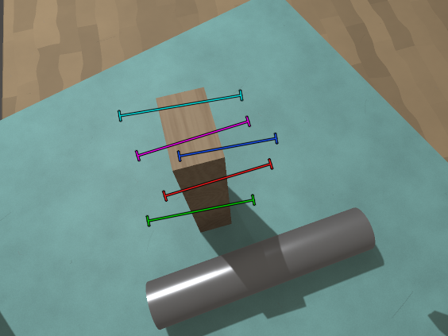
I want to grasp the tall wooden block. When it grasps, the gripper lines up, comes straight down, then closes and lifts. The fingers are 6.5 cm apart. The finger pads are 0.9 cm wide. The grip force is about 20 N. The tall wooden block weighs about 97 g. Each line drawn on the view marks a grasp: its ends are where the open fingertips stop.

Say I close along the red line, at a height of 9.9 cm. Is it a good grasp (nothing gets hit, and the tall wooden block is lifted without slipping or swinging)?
Yes.
